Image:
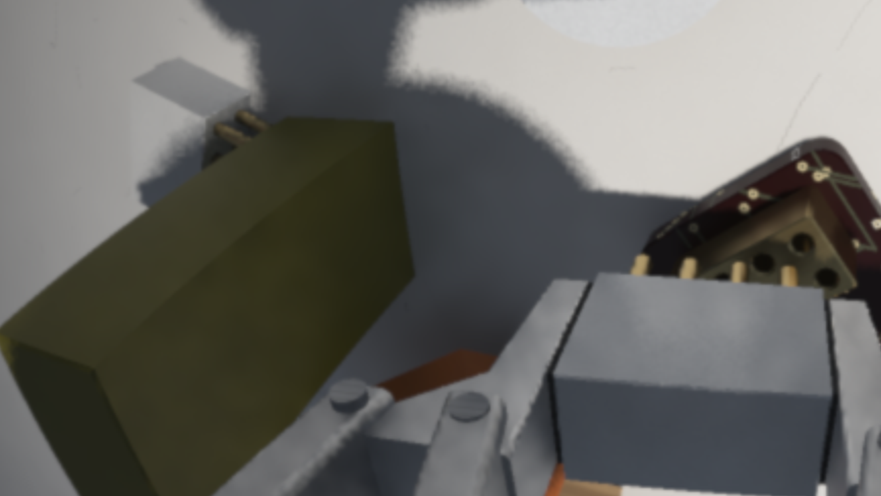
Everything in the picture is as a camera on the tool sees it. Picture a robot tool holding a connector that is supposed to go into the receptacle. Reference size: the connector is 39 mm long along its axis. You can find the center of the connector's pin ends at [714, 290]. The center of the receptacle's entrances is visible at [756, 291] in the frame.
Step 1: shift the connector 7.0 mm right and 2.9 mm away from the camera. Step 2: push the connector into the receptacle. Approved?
Not yet. Tilt the connector's rear end 4° left and 5° away from the camera, pivoting on its leading end. Twist it 37° counterclockwise, as seen from its rear end. Then make that move, and slide it straight in.

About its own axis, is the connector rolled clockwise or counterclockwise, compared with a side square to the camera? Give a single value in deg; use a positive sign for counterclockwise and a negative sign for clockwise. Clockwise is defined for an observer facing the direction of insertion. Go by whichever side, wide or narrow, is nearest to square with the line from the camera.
+6

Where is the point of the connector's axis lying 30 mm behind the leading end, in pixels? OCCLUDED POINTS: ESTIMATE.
[696, 398]

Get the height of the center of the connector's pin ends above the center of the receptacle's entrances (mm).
7.5 mm

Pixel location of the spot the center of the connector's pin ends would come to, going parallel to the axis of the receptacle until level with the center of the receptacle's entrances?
[721, 267]
